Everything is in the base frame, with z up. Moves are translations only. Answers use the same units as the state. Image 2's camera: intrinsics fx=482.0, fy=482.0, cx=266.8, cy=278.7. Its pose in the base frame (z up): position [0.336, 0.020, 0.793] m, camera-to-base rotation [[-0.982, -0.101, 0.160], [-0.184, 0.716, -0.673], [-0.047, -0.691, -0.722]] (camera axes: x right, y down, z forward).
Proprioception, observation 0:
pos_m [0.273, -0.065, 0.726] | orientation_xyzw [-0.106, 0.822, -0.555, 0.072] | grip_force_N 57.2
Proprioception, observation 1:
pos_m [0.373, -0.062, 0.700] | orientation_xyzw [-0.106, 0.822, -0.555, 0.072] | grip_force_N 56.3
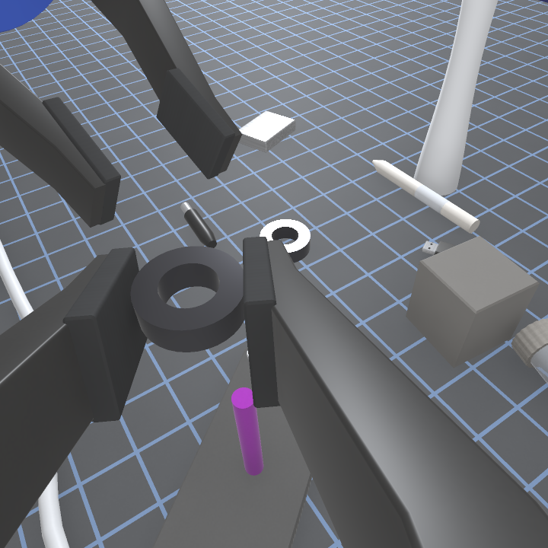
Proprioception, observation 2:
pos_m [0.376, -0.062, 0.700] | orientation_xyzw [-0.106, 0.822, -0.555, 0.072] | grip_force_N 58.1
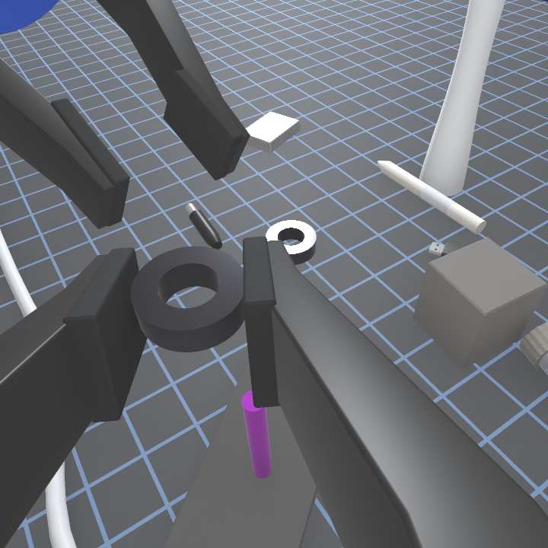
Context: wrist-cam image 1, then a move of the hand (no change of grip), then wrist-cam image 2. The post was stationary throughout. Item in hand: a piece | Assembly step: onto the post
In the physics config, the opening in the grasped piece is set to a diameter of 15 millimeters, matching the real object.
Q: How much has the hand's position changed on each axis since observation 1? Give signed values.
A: [0.003, 0.000, 0.000]
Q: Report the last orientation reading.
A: [-0.106, 0.822, -0.555, 0.072]
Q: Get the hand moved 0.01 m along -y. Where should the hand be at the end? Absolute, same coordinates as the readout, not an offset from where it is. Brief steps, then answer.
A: Now at [0.376, -0.062, 0.700]
Move by [0.000, -0.010, 0.000]
x: 0.376 + 0.000 = 0.376
y: -0.062 - 0.010 = -0.072
z: 0.700 + 0.000 = 0.700
Final answer: [0.376, -0.072, 0.700]
